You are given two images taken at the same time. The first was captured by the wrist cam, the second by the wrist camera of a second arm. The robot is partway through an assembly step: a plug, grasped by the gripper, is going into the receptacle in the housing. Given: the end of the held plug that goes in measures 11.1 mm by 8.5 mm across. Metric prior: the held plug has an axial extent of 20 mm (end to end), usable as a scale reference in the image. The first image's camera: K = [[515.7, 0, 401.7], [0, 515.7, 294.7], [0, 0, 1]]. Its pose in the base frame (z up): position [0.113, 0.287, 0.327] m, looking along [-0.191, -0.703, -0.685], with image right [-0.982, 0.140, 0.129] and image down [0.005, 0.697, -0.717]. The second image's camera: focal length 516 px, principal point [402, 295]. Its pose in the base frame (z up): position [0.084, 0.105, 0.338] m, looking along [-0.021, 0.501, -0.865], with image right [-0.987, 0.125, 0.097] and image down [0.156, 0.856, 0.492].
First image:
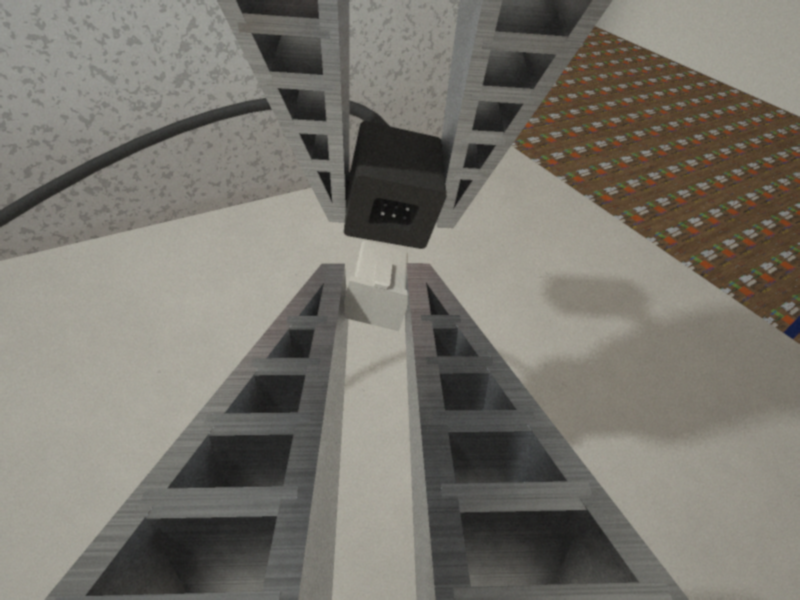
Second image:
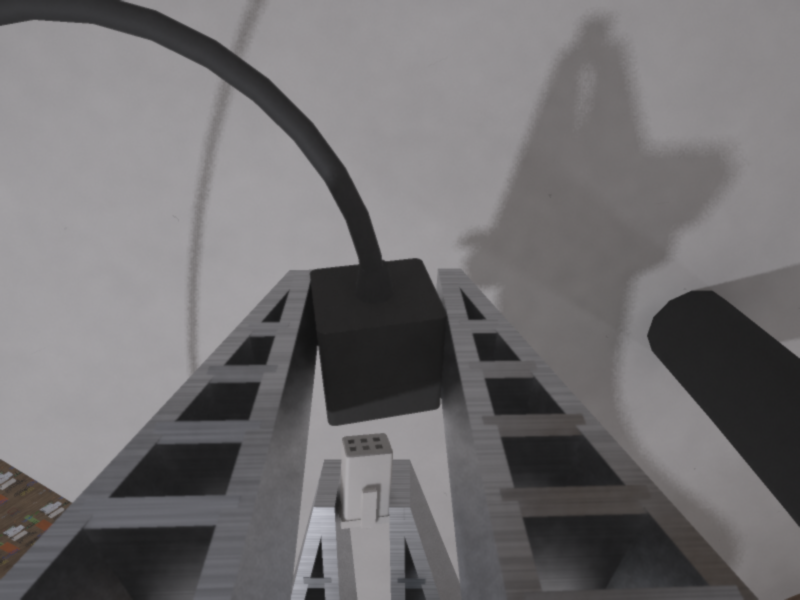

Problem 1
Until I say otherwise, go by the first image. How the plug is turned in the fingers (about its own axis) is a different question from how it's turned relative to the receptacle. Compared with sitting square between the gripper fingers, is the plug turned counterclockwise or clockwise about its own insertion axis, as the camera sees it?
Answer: Clockwise

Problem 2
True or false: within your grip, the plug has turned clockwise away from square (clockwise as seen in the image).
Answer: True

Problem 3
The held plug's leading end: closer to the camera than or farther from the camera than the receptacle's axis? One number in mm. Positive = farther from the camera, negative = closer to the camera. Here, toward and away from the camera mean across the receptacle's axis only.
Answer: -2.1

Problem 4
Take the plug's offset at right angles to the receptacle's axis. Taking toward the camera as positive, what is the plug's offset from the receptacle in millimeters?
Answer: 2.1 mm

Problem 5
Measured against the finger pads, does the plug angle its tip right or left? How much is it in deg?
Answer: Right, 4°

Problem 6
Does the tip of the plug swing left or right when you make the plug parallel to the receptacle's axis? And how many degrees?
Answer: Left, 3°

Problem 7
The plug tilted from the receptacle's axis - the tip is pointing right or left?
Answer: Right

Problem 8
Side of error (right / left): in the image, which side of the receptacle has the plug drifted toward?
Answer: Left

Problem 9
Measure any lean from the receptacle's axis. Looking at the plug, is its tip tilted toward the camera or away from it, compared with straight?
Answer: away

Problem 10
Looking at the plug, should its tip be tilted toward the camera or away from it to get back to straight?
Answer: toward

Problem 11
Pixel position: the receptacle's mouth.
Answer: [393, 214]

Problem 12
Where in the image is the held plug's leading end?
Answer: [381, 261]

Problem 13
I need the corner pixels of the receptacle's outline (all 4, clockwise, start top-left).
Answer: [374, 197], [420, 205], [410, 231], [367, 223]

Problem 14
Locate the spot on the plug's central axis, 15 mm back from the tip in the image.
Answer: [376, 294]

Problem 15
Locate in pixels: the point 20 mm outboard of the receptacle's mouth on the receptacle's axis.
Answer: [393, 271]

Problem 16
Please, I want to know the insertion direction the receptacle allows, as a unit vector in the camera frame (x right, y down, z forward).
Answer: [-0.01, -0.77, 0.64]

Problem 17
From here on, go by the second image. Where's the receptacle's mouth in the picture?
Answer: [377, 381]

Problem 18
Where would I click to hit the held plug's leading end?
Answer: [367, 443]

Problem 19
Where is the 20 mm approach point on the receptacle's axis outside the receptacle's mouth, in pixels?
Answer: [379, 440]

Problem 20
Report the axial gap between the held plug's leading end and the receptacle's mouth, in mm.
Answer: 18.7 mm

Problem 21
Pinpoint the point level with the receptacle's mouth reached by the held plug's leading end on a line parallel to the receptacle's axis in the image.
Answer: [364, 388]

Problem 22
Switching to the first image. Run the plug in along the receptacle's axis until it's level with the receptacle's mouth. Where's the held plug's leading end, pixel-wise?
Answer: [382, 208]

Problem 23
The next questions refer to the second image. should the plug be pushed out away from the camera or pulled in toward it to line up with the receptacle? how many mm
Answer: pushed out away from the camera, 1.8 mm

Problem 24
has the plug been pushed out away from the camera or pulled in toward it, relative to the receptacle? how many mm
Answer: pulled in toward the camera, 1.8 mm
